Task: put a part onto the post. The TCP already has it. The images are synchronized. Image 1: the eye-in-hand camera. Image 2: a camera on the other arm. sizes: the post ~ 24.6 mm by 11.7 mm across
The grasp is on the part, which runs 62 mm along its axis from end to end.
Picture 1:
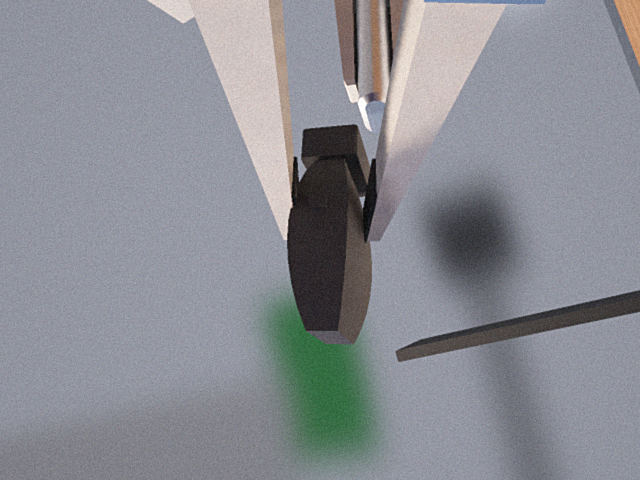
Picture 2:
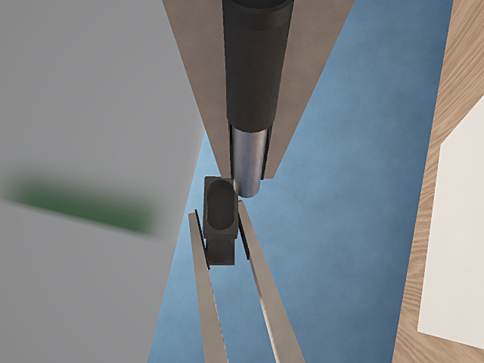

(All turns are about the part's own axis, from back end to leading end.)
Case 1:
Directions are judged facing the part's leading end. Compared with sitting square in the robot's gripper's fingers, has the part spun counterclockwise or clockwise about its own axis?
clockwise
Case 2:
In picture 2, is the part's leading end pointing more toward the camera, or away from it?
toward
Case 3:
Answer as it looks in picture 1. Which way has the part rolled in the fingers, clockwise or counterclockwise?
counterclockwise
